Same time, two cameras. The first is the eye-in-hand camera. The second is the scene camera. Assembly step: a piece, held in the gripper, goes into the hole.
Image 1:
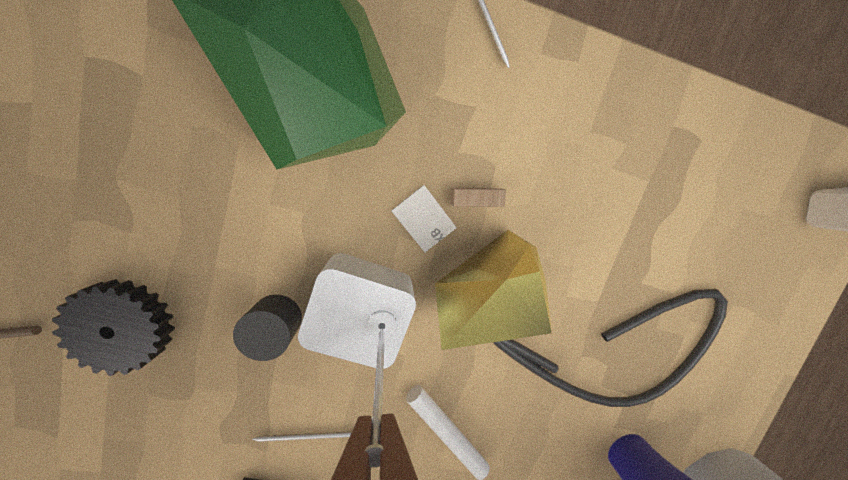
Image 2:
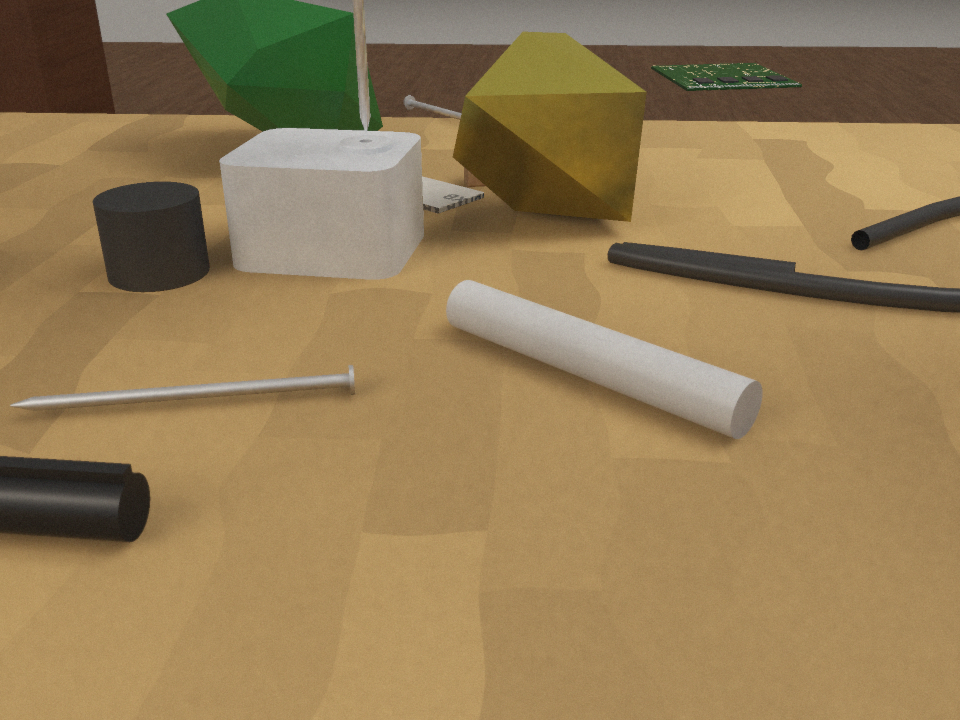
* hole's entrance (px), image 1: x=381, y=326
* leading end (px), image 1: x=382, y=328
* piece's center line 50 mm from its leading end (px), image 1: x=378, y=398
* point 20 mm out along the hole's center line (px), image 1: x=380, y=347
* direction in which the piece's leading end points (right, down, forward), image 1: [-0.10, -0.21, 0.97]
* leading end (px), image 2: x=366, y=132
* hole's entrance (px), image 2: x=365, y=141
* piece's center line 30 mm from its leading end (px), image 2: x=359, y=26
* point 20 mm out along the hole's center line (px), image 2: x=361, y=71
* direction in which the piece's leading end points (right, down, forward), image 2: [0.01, 0.89, 0.45]
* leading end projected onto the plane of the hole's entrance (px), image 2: x=366, y=141
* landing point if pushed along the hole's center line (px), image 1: x=382, y=326

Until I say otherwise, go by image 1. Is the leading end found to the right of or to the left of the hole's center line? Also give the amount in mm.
right, 0.2 mm
